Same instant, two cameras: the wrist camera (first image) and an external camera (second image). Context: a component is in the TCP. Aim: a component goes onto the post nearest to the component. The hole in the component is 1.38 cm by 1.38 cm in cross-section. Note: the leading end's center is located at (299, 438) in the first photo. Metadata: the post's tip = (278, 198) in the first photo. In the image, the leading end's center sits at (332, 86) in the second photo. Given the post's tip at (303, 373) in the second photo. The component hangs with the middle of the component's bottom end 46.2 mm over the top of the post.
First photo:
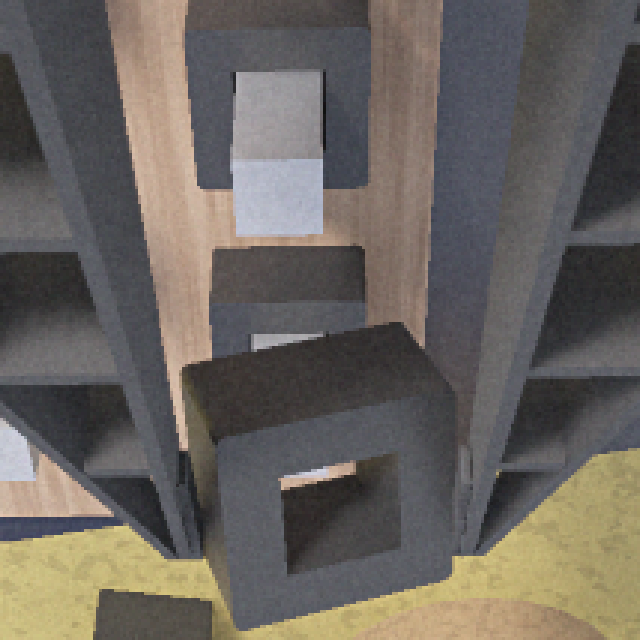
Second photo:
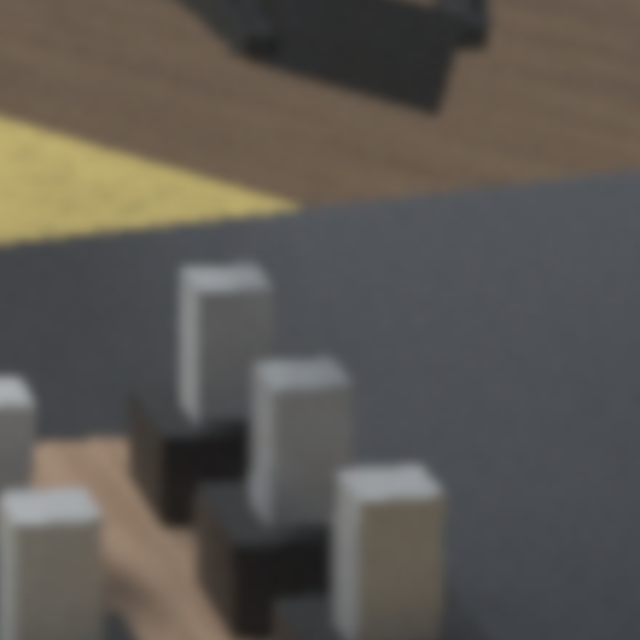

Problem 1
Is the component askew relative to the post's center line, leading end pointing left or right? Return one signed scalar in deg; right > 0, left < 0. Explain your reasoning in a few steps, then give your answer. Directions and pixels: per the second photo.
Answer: Leading end at (332, 86)
10 mm back along its center line: (350, 23)
If it were straight, that would be at (333, 23)
The difference has a component of 16.6 px right
At about 6.56 px/mm, that's 16.6 / 6.56 = 2.5 mm
Its rear end leans asin(2.5 / 10) = 14° that way, so its leading end points left
So: -14
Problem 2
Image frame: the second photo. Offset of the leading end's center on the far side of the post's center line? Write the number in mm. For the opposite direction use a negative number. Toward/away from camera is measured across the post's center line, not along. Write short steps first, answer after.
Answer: The second photo: leading end at (332, 86), post at (303, 373)
The first photo: leading end at (299, 438), post at (278, 198)
Let g be the gap along the axis, d the offset away from the second photo's camera, and s the offset to the right in the second photo
s ≈ 3.4 mm
In the second photo it looks 43.4 mm out along the axis: 0.95 g + 0.32 d = 43.4
In the first photo it looks 27.9 mm out along the axis: 0.57 g - 0.8 d + 0.17 s = 27.9
Solving: g = 46.1 mm, d = -1.3 mm
So: -1.3
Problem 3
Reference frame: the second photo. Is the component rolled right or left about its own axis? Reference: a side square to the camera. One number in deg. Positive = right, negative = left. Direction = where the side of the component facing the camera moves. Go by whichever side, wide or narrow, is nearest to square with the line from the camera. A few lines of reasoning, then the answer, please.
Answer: Across its leading end, its midline runs from (249, 63) to (413, 110)
Square to the camera, that would run from (246, 62) to (417, 111)
So it's rolled about 17° right
So: +17
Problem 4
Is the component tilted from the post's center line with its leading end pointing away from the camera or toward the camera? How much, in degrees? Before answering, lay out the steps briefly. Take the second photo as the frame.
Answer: If it were straight, the component would be seen about 75° from end-on
It's seen about 90° from end-on
Its rear end leans 90 - 75 = 15° away from the camera, so its leading end points toward the camera
So: toward, 15°
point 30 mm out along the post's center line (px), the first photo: (276, 337)
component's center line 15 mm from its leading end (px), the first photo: (339, 509)
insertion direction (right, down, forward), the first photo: [-0.01, -0.75, 0.66]
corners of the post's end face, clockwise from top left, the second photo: (254, 363), (331, 358), (352, 383), (273, 388)
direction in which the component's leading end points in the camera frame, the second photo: [-0.28, 0.96, -0.06]
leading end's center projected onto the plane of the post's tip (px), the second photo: (324, 376)
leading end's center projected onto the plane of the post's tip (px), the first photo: (299, 210)
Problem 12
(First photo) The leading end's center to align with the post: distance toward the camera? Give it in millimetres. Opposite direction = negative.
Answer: +1.9
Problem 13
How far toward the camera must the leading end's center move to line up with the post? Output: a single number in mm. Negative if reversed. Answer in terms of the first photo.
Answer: +1.9
